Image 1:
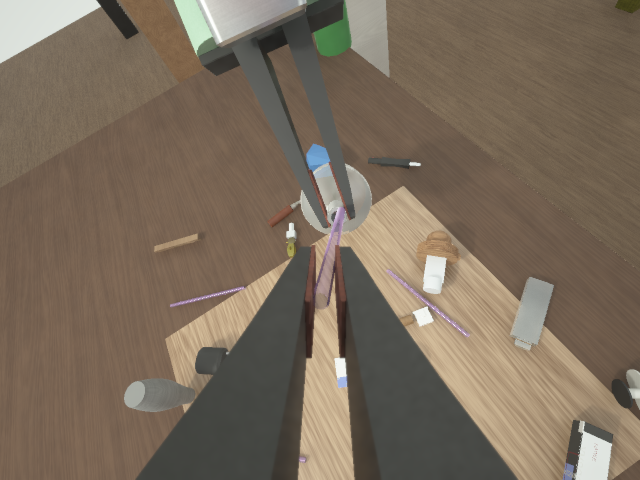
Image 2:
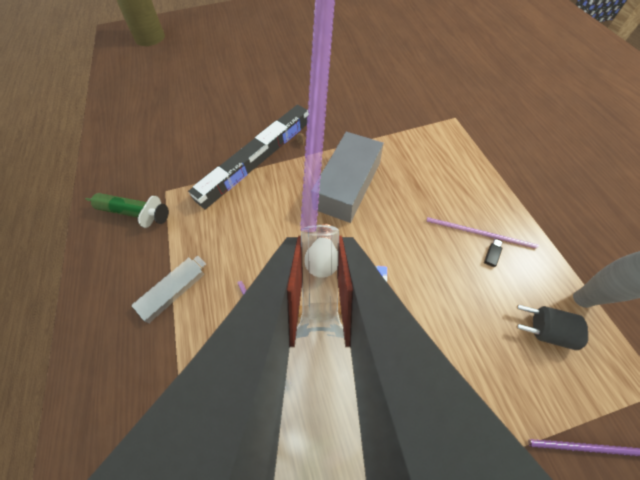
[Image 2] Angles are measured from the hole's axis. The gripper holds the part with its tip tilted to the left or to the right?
The tip is tilted to the left.
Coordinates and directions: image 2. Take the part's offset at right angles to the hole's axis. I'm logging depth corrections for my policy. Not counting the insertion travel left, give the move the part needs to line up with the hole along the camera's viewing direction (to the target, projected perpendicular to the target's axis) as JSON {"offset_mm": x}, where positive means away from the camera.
{"offset_mm": 3}
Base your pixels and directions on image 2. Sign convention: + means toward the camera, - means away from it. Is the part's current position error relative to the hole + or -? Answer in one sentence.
The error is +.
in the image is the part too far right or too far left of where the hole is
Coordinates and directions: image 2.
too far left
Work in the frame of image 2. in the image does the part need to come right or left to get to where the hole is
right
